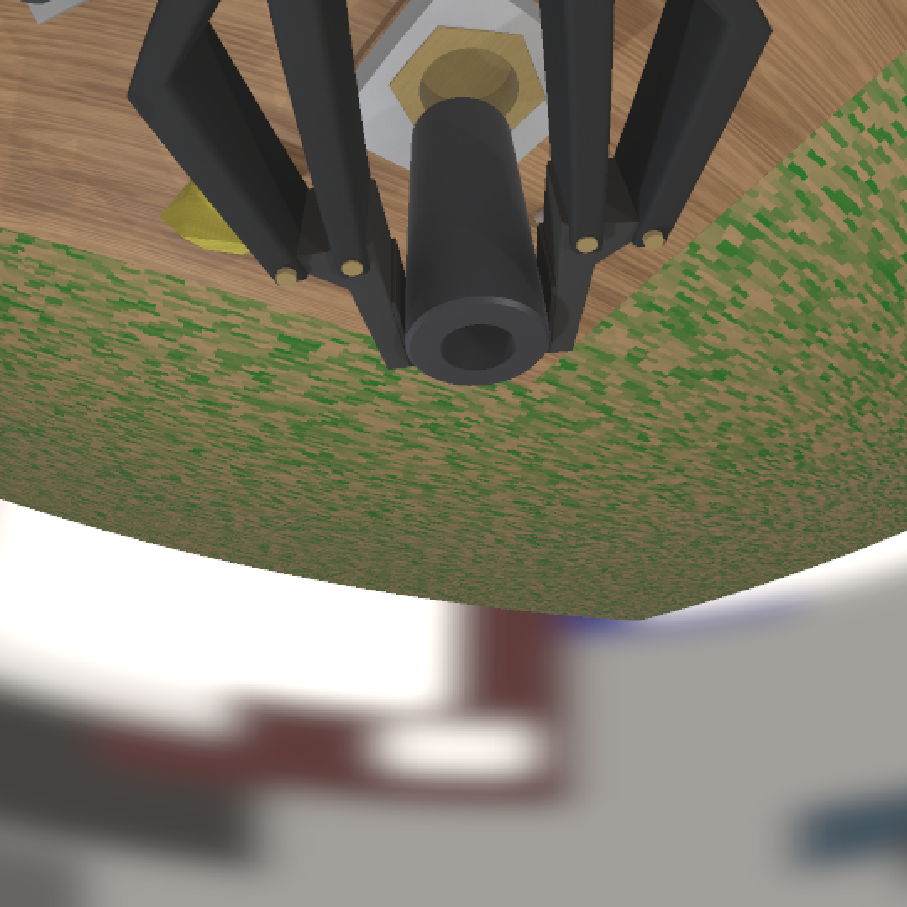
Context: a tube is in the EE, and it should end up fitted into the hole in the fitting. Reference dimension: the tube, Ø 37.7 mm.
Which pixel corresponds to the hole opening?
(469, 90)
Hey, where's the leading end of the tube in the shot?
(461, 139)
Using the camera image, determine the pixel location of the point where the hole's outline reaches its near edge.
(464, 48)
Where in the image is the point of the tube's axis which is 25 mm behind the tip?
(464, 176)
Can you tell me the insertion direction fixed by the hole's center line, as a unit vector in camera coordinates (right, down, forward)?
[-0.08, -0.90, 0.42]
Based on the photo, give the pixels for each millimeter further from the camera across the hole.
2.0
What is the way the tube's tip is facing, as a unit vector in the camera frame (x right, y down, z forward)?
[-0.06, -0.87, 0.48]
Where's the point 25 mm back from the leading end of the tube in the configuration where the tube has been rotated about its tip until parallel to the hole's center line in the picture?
(465, 180)
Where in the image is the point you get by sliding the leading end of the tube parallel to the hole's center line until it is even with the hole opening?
(457, 103)
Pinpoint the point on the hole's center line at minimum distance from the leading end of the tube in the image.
(474, 125)
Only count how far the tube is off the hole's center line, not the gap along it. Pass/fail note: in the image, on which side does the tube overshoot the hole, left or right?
Left
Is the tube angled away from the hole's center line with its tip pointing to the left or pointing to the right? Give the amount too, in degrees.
1° right
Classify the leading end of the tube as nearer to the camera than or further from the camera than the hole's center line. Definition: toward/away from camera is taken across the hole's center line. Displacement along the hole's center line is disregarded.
further
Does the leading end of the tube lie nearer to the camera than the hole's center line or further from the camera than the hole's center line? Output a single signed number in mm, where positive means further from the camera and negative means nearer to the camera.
+6.0
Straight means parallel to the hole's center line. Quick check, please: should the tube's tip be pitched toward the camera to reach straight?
Yes
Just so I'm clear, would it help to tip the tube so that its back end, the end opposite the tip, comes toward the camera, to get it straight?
No
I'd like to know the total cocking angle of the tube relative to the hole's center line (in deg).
4
